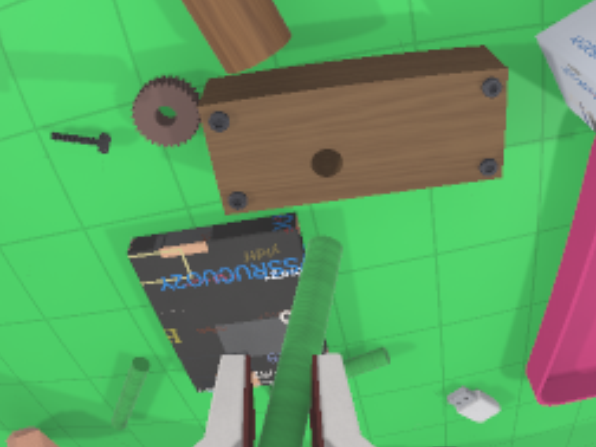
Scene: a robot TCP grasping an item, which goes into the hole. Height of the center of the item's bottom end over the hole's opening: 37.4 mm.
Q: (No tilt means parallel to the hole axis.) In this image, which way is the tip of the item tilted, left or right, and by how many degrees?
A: Right, 16 degrees

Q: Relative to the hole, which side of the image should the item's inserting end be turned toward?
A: Left

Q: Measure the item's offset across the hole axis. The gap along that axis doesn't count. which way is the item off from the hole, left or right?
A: left

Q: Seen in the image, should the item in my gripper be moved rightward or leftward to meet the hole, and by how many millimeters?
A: Rightward, 3.3 mm

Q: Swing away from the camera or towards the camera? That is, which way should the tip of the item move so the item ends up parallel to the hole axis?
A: away

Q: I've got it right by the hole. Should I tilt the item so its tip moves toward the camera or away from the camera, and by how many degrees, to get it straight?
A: Tip away from the camera, 14°

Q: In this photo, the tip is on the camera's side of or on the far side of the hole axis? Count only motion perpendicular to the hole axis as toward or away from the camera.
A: far side

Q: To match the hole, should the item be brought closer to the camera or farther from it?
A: Closer

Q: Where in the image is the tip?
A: (325, 246)

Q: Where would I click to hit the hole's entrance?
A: (327, 163)

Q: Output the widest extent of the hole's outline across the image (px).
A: 32

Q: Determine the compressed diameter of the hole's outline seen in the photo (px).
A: 28

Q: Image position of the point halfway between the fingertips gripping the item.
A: (281, 385)

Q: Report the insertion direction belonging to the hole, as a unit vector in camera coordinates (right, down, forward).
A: [-0.09, -0.54, 0.84]

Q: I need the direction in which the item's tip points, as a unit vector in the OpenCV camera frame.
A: [0.17, -0.74, 0.66]

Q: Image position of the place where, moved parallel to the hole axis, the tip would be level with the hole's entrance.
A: (317, 171)

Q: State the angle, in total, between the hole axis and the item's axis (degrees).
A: 21
